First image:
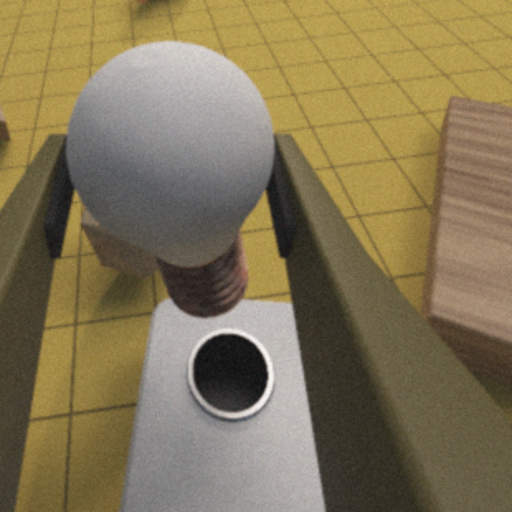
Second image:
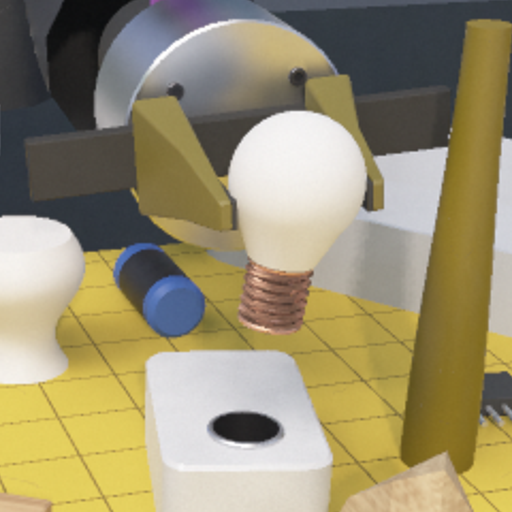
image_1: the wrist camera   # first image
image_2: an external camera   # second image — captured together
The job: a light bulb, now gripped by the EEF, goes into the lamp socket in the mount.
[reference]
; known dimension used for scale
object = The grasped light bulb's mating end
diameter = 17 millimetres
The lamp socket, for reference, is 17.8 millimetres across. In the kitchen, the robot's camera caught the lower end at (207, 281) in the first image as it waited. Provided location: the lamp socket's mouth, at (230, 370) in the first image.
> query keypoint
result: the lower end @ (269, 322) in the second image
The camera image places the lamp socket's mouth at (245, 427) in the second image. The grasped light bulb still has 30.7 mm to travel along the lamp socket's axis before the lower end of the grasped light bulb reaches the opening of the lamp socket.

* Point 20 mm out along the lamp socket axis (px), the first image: (228, 323)
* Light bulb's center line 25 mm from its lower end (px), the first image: (184, 195)
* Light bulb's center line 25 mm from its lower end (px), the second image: (287, 228)
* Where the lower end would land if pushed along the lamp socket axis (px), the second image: (262, 431)
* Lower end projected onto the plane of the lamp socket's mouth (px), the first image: (213, 357)
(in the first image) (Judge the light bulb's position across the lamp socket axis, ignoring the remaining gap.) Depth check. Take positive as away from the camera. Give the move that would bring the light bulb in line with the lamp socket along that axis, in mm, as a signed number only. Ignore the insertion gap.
-2.9
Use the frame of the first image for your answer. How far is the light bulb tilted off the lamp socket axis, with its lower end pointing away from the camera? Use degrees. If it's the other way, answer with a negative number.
-1
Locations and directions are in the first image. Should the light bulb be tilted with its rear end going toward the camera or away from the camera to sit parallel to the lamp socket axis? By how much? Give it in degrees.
1° toward
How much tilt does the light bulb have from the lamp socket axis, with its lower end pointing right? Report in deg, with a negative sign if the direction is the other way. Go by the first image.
7
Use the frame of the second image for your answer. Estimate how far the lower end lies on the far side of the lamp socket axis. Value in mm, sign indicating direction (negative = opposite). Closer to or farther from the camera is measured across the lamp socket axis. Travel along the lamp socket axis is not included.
-1.8
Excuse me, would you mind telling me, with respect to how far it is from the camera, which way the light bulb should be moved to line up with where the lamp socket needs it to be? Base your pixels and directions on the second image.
Farther from the camera
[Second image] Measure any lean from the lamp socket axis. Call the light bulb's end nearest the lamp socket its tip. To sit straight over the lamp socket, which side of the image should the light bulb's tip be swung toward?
Right
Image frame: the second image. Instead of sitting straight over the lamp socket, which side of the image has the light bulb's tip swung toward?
Left
